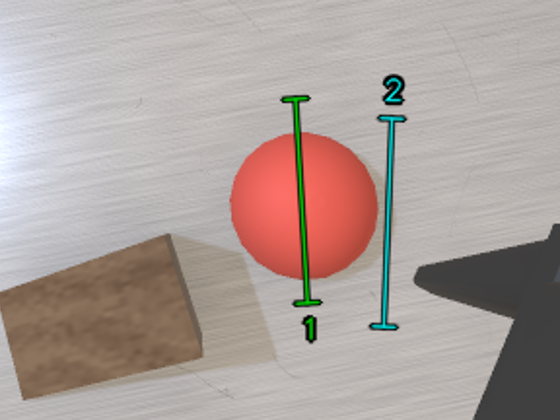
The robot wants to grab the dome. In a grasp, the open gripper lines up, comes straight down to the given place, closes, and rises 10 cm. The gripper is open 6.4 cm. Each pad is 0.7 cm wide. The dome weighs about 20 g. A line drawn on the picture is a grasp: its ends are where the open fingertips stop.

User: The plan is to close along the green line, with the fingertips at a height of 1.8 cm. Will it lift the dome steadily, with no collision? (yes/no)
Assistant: no
